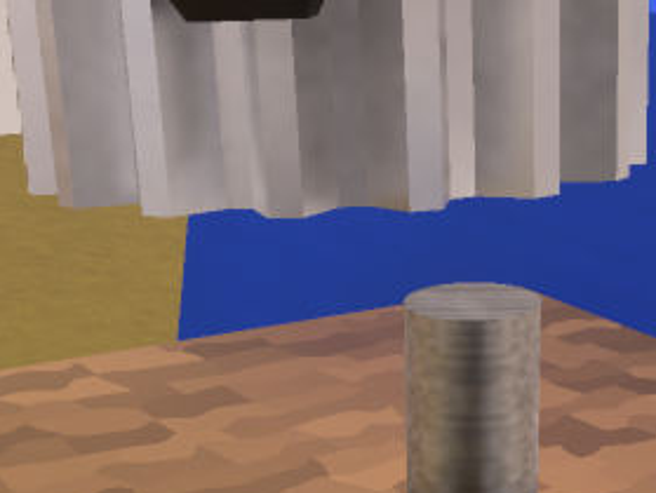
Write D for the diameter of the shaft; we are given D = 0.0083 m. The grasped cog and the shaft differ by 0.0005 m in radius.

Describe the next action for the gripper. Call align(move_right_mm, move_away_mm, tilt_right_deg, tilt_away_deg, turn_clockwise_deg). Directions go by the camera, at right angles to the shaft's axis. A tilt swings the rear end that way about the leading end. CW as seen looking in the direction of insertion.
align(7.6, 4.2, 1, -4, 0)
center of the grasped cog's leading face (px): [338, 169]
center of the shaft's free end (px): [472, 300]
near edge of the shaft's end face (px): [475, 320]
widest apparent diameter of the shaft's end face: 137 px
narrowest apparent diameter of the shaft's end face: 38 px
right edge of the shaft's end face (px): [541, 299]
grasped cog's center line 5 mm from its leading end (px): [333, 73]
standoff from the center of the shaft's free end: 8.7 mm
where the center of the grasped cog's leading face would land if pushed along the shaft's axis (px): [344, 323]
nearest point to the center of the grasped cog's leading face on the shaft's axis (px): [472, 151]
